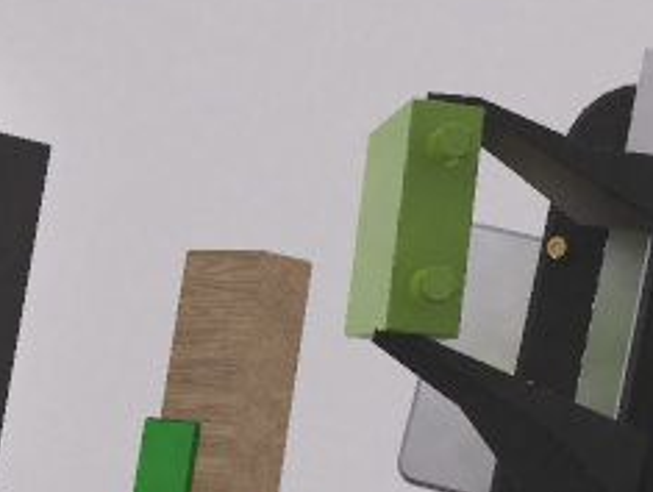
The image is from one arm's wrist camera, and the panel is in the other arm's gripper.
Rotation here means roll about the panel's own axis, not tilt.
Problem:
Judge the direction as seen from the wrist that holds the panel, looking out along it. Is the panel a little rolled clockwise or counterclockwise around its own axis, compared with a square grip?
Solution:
Clockwise

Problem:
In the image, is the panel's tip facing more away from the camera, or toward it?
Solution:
Toward
